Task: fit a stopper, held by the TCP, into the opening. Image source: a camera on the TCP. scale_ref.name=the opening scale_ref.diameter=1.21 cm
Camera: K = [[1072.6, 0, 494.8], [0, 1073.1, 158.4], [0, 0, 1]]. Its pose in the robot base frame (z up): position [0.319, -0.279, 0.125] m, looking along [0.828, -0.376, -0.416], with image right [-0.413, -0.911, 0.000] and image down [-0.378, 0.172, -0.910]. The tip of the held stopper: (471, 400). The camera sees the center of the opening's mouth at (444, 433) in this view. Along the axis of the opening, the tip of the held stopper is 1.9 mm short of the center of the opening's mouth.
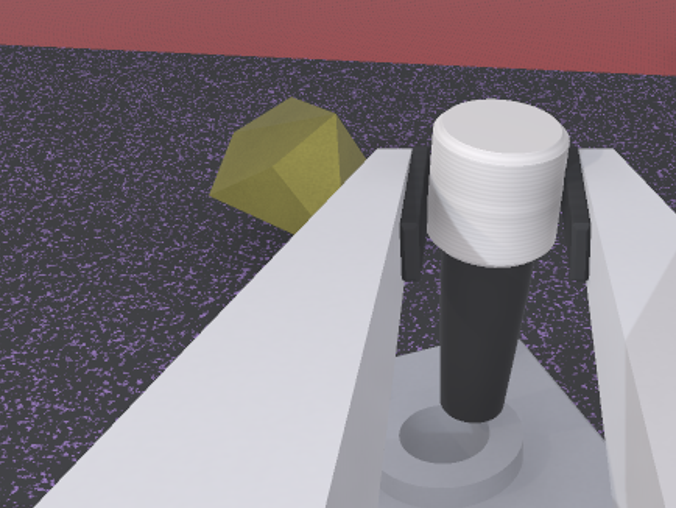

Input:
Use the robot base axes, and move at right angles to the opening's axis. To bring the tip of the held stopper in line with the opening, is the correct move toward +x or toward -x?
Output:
-x
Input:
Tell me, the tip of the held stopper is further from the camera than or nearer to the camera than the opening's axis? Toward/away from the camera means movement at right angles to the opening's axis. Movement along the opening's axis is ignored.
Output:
further
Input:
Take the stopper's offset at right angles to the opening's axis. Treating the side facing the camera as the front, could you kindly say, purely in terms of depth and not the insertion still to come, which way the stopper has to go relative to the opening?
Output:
Toward the front
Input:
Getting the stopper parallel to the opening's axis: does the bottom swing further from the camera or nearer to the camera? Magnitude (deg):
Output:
4 degrees nearer
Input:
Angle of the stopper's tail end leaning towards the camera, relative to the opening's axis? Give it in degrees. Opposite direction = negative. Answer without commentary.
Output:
+4
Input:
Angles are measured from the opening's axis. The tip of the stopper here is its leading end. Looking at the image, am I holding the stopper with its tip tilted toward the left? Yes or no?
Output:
Yes
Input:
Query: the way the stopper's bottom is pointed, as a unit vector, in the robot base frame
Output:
[0.10, 0.06, -0.99]
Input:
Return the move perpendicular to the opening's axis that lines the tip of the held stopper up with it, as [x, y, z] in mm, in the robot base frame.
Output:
[-2.6, 5.1, 0.0]
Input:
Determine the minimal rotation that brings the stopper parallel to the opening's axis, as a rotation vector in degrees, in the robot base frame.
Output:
[-4, 5, 0]
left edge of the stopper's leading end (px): (439, 399)
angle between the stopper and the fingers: 86 degrees
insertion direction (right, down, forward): [0.00, 0.91, 0.42]
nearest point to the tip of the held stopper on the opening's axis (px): (444, 421)
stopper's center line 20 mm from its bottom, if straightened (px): (470, 273)
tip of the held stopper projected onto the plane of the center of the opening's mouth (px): (472, 412)
